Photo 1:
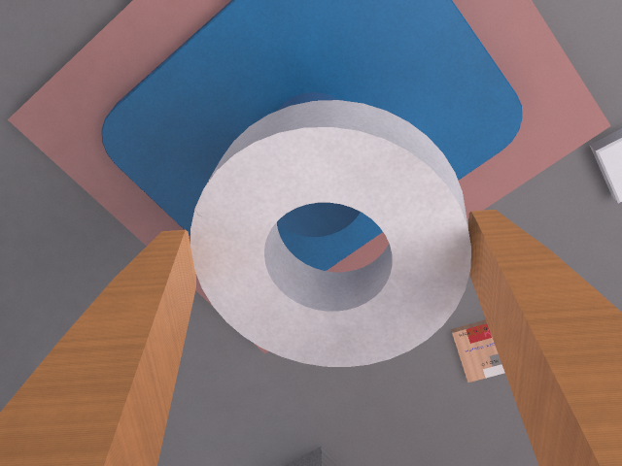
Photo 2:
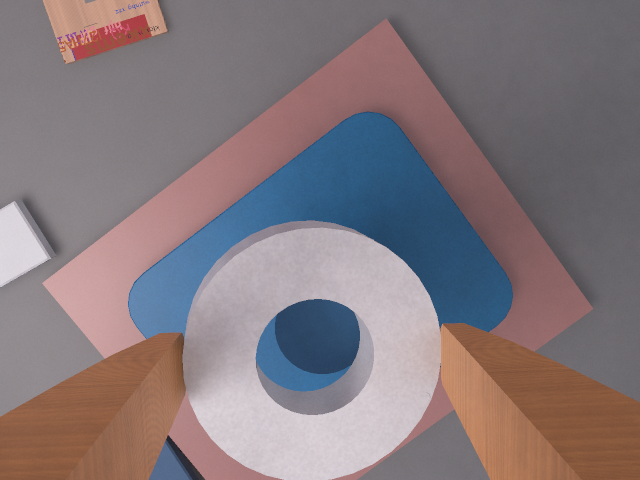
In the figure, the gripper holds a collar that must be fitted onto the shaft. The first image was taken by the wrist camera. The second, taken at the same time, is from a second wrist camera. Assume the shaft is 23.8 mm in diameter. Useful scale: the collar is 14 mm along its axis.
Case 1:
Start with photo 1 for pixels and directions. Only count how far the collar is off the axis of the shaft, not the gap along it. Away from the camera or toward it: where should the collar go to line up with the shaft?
Toward it

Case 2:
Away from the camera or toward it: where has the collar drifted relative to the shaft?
Away from it

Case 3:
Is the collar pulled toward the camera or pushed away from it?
pushed

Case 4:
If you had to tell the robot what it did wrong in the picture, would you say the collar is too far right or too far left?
I'd say it's too far right.

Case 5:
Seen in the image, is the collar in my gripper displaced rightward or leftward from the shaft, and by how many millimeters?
Rightward, 4 mm

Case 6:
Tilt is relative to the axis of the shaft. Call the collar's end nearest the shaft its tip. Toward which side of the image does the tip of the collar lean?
Right

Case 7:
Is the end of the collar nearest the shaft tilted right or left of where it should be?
right
